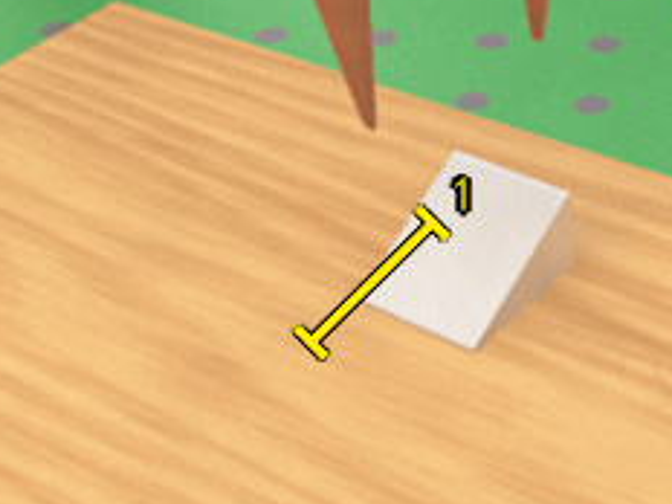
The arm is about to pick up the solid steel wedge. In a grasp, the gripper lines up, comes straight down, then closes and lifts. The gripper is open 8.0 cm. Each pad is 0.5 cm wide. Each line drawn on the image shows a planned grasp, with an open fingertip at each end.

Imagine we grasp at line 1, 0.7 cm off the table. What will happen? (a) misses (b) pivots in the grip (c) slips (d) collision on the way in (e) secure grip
d
